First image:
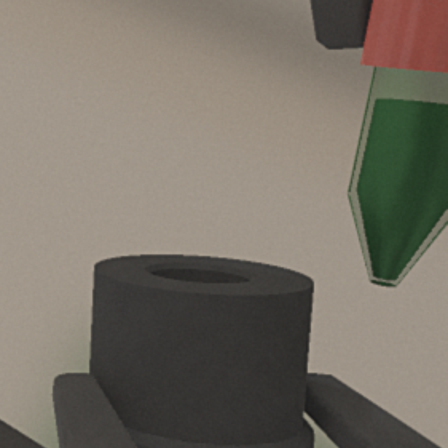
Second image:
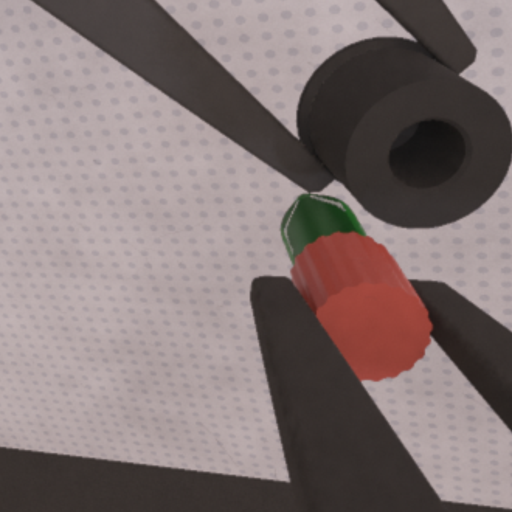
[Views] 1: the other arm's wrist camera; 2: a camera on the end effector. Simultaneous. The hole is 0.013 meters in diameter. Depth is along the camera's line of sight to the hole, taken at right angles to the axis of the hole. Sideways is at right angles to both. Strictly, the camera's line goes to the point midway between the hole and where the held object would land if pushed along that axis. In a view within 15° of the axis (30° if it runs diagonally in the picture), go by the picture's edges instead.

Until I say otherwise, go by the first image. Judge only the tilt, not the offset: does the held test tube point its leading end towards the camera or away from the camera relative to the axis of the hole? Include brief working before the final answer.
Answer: If it were straight, the held test tube would be seen about 80° from end-on
It's seen about 78° from end-on
Its tail end leans 80 - 78 = 2° towards the camera, so its leading end points away from the camera
Answer: away

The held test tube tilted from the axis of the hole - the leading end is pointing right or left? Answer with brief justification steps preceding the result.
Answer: Leading end at x=383, y=283
30 mm back along its center line: x=435, y=49
If it were straight, that would be at x=404, y=49
The difference has a component of 30.1 px right
At about 9.61 px/mm, that's 30.1 / 9.61 = 3.1 mm
Its tail end leans asin(3.1 / 30) = 6° that way, so its leading end points left
Answer: left
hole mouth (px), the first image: x=199, y=272
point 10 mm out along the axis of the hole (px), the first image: x=203, y=201
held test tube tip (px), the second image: x=305, y=200
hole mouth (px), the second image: x=428, y=156
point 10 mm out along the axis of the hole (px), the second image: x=456, y=179
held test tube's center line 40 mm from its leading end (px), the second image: x=366, y=324
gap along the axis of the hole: 0.3 mm
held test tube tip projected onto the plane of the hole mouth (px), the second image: x=304, y=200
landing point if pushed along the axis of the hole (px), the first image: x=382, y=286

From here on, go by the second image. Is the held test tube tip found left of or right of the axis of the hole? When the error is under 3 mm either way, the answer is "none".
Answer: left

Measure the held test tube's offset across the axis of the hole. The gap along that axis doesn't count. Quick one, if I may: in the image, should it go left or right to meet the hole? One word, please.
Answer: right
